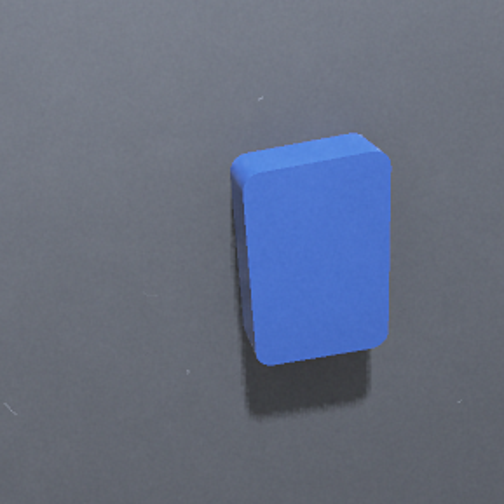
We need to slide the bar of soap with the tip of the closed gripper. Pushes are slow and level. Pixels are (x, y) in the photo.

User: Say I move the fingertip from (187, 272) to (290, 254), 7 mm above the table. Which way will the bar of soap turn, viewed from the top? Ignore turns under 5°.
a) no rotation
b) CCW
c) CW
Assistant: a
